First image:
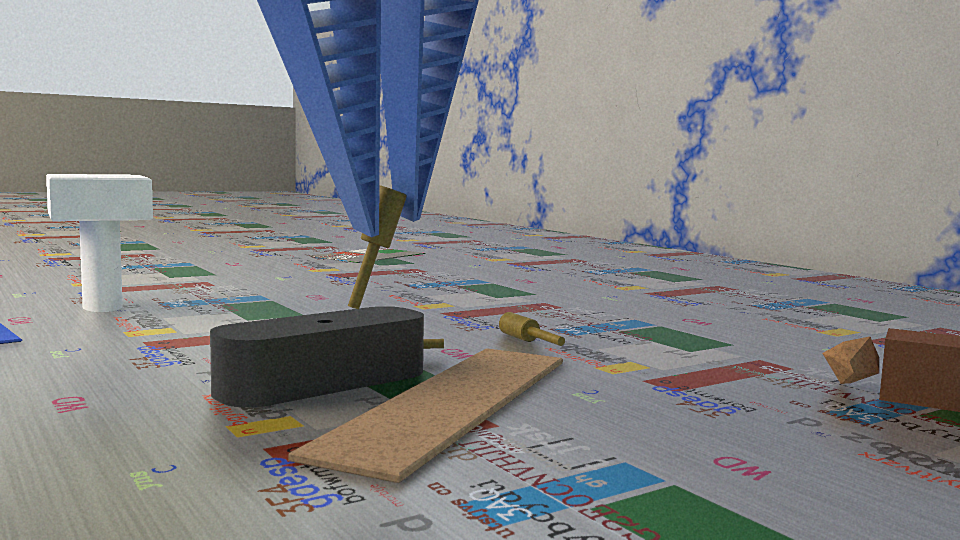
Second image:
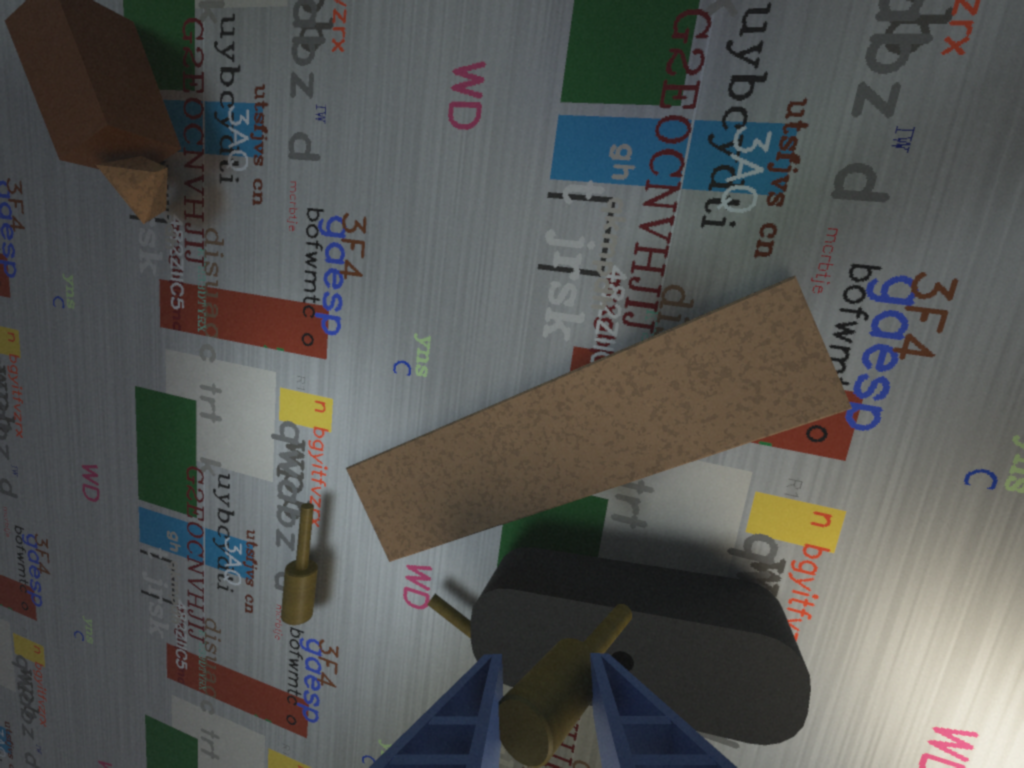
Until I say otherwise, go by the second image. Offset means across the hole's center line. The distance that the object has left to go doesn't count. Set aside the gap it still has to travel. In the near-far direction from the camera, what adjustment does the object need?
Move it farther from the camera.
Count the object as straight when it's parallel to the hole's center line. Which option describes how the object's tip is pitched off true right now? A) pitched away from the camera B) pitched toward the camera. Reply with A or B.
A
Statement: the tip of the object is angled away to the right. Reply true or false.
true
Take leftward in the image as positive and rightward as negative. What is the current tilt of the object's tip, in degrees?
-17.4°
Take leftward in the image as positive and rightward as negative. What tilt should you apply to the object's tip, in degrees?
17.4°
